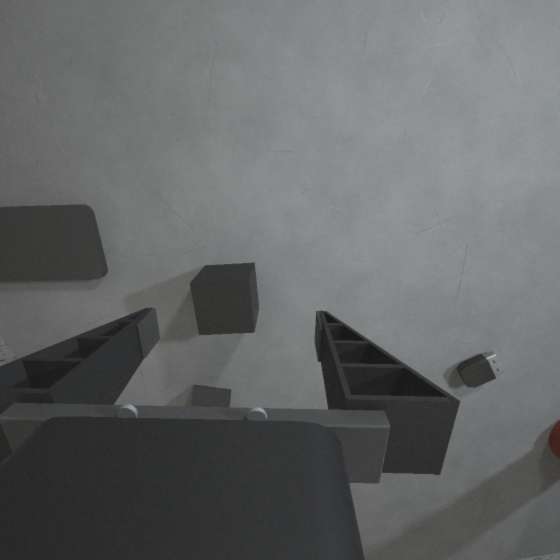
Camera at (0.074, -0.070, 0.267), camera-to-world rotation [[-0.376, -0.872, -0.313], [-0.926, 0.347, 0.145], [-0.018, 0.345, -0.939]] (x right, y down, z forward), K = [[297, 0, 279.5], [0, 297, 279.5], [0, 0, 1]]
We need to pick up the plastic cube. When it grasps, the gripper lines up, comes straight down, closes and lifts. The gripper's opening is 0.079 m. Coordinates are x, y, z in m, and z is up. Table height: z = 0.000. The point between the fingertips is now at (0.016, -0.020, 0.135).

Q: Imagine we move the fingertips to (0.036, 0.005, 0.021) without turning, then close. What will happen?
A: The fingers miss it, and close on air.

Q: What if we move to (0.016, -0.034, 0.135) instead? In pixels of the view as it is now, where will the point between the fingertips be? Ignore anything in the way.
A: (261, 315)

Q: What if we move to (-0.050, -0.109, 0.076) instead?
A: (400, 320)
